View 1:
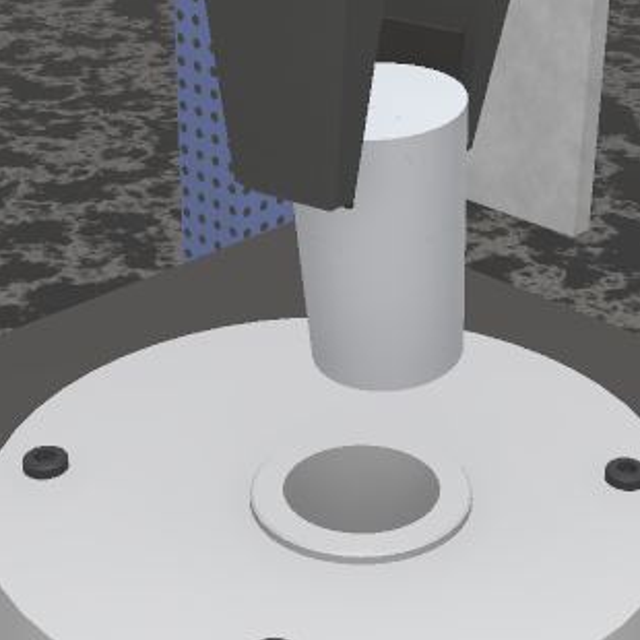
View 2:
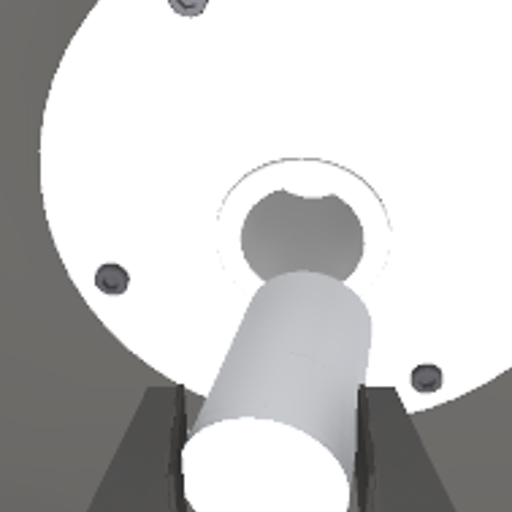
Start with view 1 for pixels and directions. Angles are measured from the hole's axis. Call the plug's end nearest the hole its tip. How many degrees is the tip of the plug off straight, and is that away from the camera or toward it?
6°, away from the camera
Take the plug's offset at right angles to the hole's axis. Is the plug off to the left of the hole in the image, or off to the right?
It's off to the right.
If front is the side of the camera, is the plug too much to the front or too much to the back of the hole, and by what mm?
Too much to the back, 0.8 mm.
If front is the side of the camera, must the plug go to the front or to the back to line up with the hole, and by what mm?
To the front, 0.8 mm.
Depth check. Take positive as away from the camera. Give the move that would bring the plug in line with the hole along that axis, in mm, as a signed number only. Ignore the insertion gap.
-0.8
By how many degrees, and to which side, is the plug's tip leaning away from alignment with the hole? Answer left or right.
4 degrees, right
